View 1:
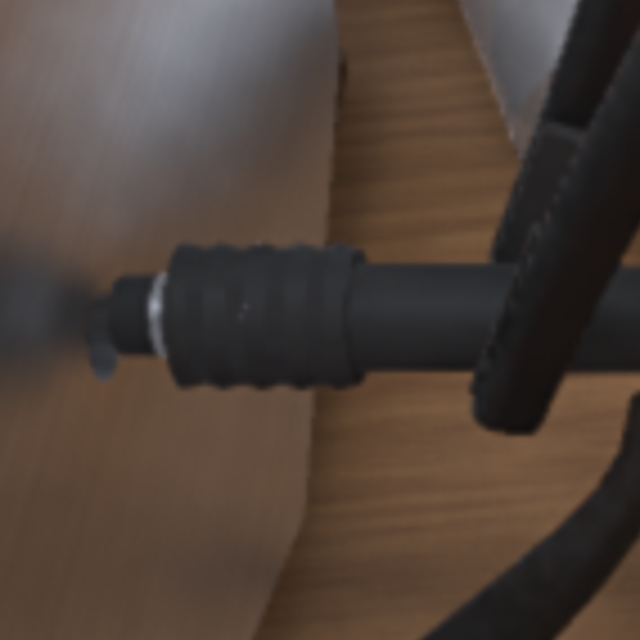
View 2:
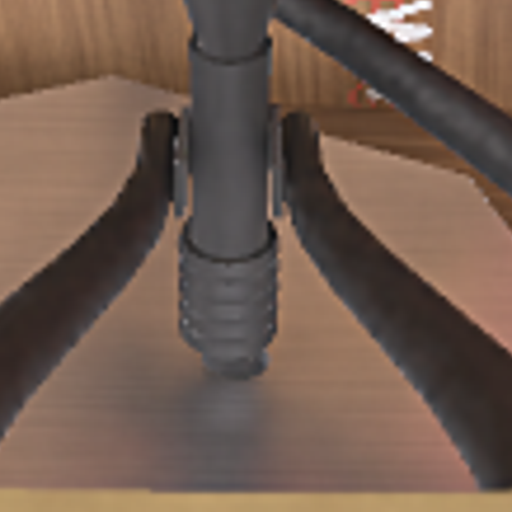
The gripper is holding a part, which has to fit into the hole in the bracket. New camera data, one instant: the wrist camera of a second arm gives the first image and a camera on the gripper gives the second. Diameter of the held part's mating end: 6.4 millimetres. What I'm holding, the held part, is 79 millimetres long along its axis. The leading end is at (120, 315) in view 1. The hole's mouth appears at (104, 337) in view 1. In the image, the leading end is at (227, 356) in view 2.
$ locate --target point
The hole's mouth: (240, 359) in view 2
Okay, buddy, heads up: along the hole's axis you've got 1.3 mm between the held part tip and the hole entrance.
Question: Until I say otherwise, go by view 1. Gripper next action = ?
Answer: Swing the part's rear end 2° to the near side, pivoting on its leading end. Move the part 1.8 mm toward the bottom of the picture. Then push it straight in.
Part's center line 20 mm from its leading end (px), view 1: (374, 317)
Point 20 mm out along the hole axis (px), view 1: (354, 340)
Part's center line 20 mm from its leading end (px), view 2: (228, 225)
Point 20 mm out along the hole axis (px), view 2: (247, 233)
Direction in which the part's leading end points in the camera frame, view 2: [-0.01, 0.81, 0.58]
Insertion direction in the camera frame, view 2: [-0.03, 0.79, 0.61]
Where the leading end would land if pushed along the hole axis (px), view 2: (227, 364)
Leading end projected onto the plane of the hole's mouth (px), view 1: (105, 315)

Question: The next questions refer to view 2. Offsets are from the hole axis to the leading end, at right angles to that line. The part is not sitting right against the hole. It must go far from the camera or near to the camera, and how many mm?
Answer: Far from the camera, by 0.9 mm.

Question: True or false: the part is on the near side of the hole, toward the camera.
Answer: True
